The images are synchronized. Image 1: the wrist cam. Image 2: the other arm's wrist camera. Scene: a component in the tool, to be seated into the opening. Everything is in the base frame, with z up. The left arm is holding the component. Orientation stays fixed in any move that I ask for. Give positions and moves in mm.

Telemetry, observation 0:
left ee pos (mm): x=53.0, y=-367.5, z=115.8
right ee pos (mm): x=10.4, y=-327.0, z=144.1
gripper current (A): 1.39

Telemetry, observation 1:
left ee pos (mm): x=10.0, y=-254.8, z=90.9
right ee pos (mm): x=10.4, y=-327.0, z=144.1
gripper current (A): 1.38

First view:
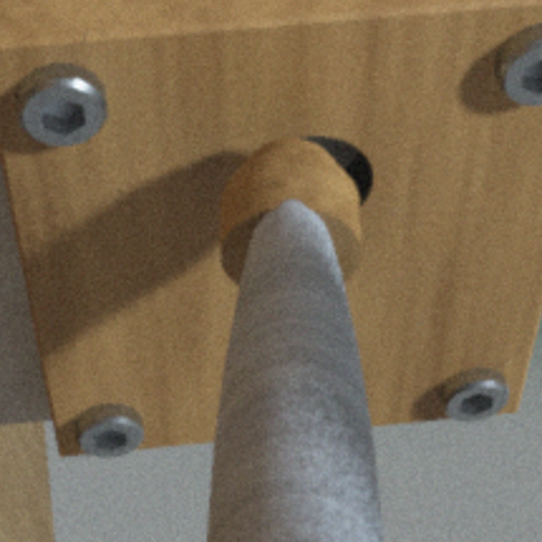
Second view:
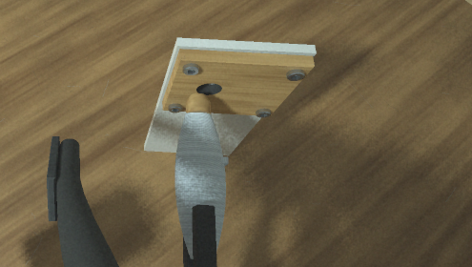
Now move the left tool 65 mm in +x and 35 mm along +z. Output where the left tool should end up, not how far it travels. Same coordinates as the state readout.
x=75.0, y=-254.8, z=125.9
